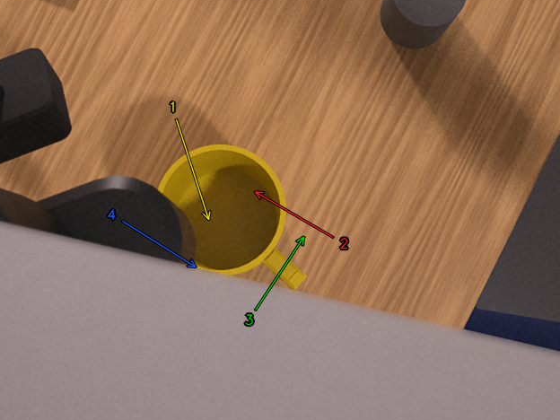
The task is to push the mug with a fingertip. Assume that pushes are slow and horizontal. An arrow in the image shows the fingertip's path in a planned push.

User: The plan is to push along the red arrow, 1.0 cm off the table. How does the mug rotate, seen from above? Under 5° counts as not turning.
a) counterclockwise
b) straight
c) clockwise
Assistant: a
